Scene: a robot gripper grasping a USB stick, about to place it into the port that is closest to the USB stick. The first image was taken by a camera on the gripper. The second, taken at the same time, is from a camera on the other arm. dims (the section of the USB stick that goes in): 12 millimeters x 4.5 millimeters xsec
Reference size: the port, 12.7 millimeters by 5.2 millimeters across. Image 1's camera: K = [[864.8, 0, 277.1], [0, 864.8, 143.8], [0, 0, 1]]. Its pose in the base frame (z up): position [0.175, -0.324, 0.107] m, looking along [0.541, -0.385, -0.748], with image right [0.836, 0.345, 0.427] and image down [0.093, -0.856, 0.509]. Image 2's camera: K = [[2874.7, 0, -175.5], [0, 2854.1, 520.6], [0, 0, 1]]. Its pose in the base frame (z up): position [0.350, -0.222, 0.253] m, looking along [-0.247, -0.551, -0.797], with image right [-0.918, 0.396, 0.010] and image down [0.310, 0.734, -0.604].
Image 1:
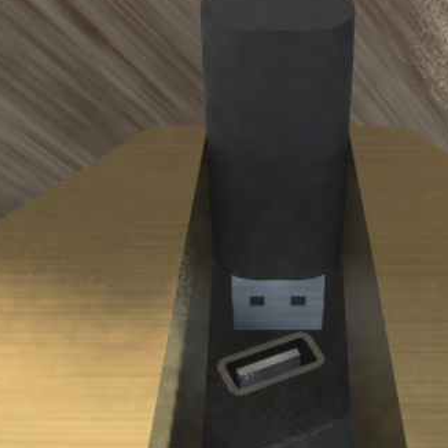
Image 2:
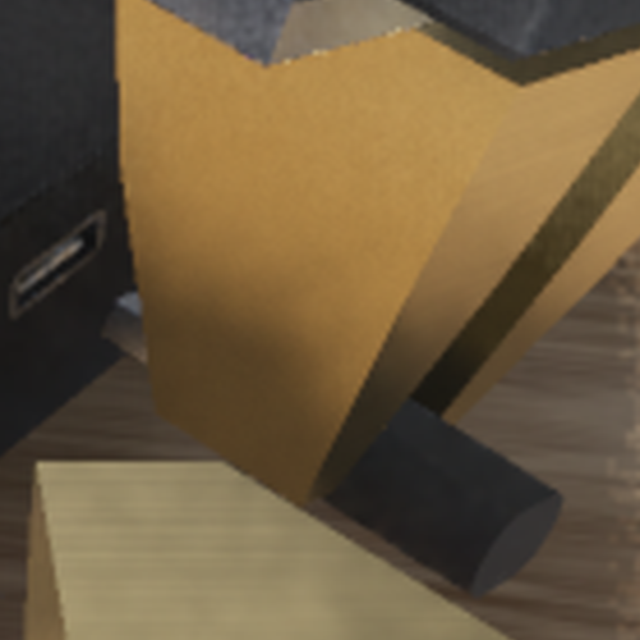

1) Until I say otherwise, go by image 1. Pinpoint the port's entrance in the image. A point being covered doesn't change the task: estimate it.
(271, 362)
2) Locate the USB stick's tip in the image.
(277, 317)
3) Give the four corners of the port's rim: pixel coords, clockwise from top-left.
(223, 364), (302, 336), (318, 360), (237, 390)
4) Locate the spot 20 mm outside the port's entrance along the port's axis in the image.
(271, 257)
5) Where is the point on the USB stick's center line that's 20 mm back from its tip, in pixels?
(277, 204)
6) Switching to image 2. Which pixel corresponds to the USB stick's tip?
(138, 305)
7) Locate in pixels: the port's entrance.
(57, 263)
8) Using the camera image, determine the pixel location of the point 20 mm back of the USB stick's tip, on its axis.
(294, 403)
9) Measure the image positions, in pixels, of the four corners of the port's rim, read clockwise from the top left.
(17, 279), (99, 216), (94, 249), (14, 312)
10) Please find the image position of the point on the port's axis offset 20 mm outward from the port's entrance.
(203, 366)
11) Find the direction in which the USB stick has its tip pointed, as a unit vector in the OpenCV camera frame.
[-0.73, -0.53, 0.44]
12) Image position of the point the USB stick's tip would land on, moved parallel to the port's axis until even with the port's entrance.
(59, 249)
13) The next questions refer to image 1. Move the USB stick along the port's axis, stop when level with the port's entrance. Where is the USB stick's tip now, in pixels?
(277, 373)
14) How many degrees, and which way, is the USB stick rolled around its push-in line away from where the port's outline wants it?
25.3° clockwise.
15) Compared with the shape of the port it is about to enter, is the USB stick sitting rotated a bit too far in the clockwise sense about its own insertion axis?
Yes
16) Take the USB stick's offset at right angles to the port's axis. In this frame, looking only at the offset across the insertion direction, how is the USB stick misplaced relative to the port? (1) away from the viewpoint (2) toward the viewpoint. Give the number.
2
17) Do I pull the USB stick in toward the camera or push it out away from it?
Push it out away from the camera, 2.0 mm.
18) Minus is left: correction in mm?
-0.8 mm
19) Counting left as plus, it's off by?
-0.8 mm
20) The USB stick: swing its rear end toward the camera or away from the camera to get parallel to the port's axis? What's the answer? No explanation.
Away
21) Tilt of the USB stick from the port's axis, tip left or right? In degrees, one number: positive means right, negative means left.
0.3
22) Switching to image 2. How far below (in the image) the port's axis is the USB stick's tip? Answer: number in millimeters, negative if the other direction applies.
-1.4
